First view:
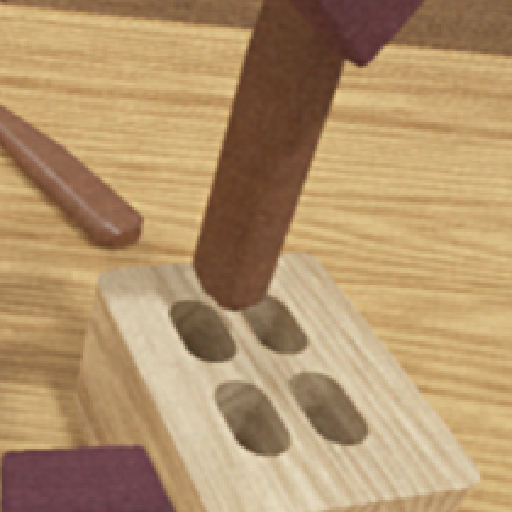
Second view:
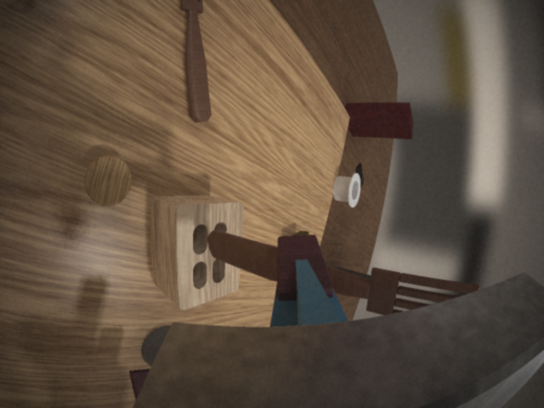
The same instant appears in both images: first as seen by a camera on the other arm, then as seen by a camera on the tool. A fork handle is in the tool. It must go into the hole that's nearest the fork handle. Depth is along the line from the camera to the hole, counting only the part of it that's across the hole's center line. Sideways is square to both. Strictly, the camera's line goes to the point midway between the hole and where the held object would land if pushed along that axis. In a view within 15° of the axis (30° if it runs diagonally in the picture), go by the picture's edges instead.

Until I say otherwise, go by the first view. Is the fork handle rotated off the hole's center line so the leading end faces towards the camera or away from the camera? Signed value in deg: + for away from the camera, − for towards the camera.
-2.3

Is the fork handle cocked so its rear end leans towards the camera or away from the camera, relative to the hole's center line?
Away
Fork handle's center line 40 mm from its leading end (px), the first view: x=285, y=86
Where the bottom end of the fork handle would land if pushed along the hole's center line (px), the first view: x=212, y=329
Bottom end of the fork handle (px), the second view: x=211, y=242
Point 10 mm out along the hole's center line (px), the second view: x=210, y=244
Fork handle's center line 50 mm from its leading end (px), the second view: x=283, y=267

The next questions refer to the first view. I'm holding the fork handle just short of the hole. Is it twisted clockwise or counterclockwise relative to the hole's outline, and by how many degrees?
Counterclockwise, 13.5 degrees.

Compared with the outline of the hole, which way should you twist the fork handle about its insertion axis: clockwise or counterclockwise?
Twist it clockwise.
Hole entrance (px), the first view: x=202, y=330
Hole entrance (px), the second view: x=200, y=239
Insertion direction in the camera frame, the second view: [-0.79, -0.13, 0.60]
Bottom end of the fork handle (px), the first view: x=223, y=295

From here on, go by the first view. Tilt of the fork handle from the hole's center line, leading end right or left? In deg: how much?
Right, 1.4°

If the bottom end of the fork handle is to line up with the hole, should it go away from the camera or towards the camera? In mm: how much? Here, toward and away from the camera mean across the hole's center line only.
Towards, 1 mm

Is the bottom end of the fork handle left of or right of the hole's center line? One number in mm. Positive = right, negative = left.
+2

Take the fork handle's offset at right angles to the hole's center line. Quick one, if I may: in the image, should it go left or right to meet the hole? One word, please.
left
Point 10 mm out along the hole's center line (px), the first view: x=215, y=290
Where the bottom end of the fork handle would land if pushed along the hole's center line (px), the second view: x=203, y=239

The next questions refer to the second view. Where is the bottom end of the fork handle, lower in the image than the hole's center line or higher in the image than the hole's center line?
Higher
